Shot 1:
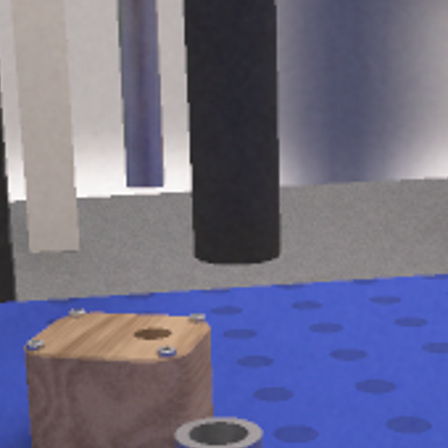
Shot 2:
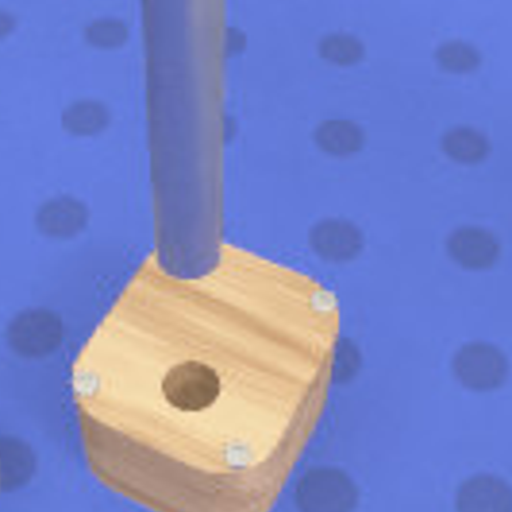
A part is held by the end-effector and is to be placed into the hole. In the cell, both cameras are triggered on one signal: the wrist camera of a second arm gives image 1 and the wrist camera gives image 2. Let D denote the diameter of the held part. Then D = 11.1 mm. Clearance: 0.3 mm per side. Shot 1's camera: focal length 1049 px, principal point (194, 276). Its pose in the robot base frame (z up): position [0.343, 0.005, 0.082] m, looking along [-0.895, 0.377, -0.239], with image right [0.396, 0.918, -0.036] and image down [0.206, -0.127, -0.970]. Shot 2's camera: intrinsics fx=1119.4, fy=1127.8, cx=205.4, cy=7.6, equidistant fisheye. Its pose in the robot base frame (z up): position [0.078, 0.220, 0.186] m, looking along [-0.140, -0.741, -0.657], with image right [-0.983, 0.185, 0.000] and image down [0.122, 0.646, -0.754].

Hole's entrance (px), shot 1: (152, 333)
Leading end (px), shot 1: (145, 185)
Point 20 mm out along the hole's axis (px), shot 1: (149, 269)
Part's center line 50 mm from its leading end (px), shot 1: (137, 8)
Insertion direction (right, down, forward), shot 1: [0.04, 0.97, 0.24]
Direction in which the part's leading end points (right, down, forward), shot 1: [0.04, 0.97, 0.24]
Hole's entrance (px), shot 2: (191, 386)
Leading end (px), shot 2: (188, 252)
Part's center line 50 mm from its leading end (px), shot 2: (184, 28)
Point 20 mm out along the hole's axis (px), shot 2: (190, 332)
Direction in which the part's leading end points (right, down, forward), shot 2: [0.00, 0.75, 0.66]
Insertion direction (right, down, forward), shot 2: [0.00, 0.75, 0.66]
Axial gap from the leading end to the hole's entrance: 44.9 mm
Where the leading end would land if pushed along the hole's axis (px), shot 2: (191, 386)
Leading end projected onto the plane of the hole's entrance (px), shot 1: (152, 333)

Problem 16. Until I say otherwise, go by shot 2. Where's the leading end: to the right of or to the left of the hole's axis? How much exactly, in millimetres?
0.0 mm

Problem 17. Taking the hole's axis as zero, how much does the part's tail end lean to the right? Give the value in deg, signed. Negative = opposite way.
0
